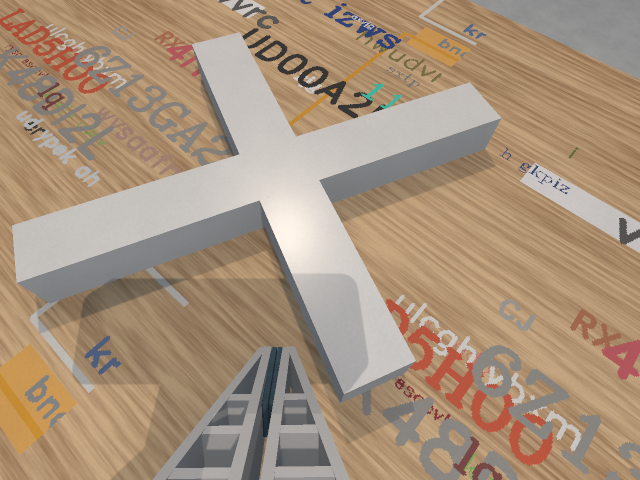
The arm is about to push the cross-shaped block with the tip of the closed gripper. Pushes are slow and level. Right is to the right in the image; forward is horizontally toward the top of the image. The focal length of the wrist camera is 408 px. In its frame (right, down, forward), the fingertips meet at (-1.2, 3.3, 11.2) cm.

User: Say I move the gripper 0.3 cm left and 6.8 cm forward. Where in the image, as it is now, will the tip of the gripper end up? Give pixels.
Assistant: (278, 166)

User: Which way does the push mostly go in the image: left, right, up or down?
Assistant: up

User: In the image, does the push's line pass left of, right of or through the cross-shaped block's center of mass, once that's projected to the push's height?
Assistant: Through it

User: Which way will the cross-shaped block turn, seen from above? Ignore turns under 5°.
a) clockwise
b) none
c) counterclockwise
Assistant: b
